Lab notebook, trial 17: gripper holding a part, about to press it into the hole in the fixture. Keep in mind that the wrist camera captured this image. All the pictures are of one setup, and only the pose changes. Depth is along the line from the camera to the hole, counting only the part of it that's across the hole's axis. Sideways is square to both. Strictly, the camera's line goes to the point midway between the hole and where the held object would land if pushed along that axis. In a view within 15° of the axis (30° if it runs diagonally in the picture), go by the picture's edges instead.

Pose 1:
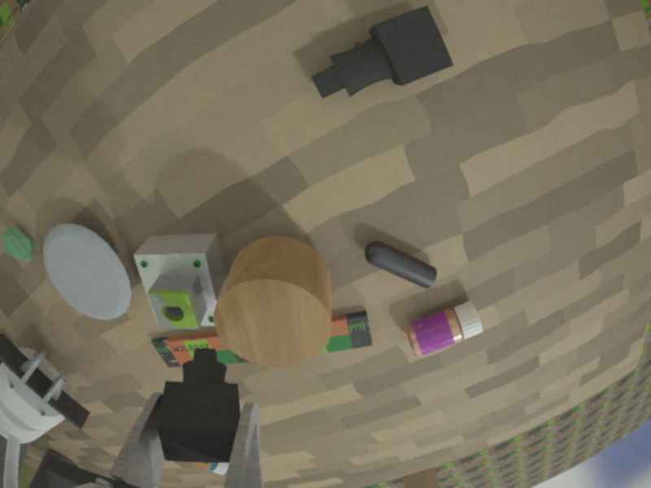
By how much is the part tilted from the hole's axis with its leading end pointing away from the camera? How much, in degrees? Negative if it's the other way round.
+17
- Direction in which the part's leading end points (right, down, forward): [-0.26, -0.29, 0.92]

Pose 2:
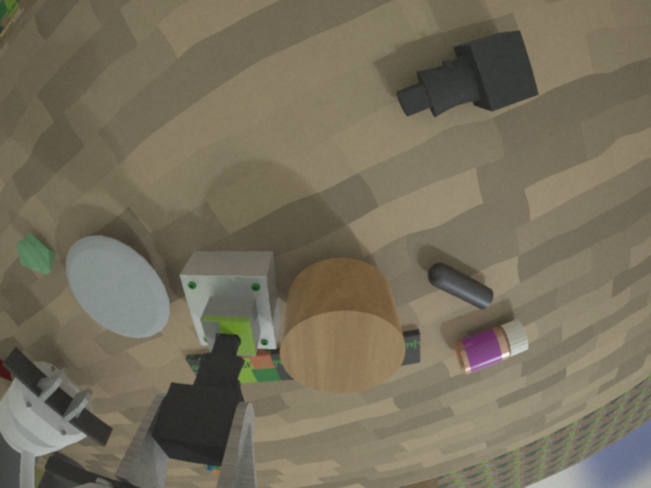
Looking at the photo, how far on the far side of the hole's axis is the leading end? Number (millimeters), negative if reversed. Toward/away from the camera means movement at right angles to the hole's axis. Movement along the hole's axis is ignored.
0.0
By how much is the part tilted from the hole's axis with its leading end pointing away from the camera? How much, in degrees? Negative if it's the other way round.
0
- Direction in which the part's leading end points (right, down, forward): [0.00, -0.49, 0.87]

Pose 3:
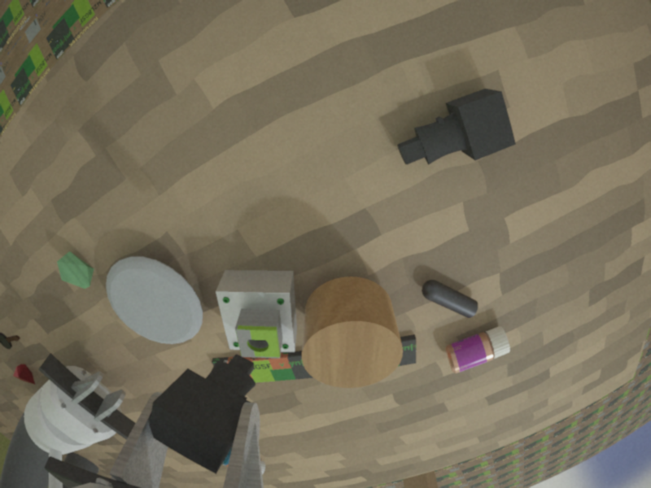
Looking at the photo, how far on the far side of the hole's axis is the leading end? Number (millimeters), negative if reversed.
-14.3
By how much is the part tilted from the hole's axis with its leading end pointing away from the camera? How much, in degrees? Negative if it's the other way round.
+16
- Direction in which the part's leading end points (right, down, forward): [0.15, -0.17, 0.97]

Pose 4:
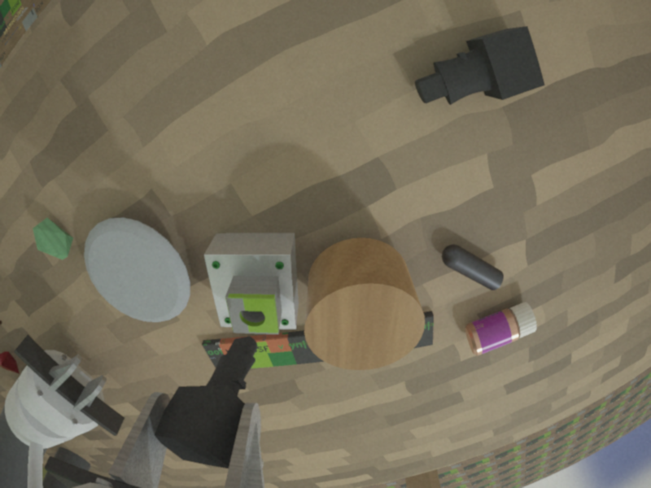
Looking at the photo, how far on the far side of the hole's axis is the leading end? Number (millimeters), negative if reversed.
+3.9
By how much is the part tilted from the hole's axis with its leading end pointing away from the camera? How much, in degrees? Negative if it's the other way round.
-6
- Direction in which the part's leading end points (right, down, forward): [0.22, -0.51, 0.83]
